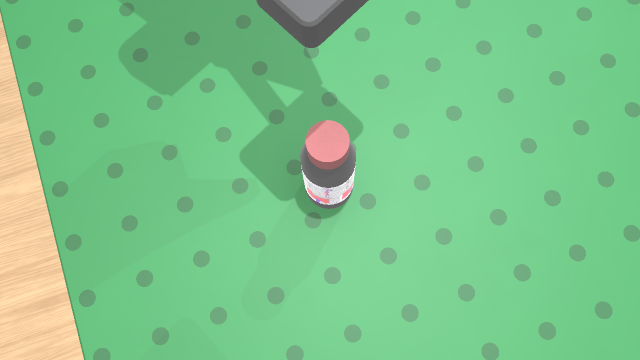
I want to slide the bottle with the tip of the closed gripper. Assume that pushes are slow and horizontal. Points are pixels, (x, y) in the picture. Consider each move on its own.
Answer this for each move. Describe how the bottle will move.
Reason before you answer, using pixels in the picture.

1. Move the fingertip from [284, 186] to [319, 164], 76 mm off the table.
Center of mass: [328, 167]
The push is 76 mm up, and the edge of the base is 19 mm past the center of mass.
Tipping takes table friction over about 0.2, and most tables have more.
Answer: It starts to tip over.

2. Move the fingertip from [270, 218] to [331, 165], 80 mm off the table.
Center of mass: [328, 167]
The push is 80 mm up, and the edge of the base is 19 mm past the center of mass.
Tipping takes table friction over about 0.2, and most tables have more.
Answer: It starts to tip over.
